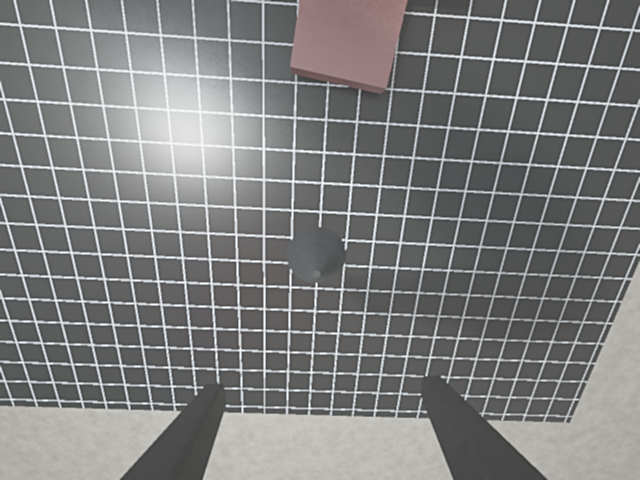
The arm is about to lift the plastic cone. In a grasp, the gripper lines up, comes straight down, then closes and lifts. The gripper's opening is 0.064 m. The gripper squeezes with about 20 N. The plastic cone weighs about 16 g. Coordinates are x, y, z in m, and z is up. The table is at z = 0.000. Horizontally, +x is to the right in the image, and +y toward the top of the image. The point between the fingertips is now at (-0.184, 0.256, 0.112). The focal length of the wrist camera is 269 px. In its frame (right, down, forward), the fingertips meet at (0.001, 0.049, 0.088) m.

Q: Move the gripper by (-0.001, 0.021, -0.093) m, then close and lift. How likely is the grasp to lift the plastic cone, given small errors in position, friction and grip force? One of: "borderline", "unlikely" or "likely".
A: unlikely

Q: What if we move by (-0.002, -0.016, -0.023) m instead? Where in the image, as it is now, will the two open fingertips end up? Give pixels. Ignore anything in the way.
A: (241, 377) and (391, 372)
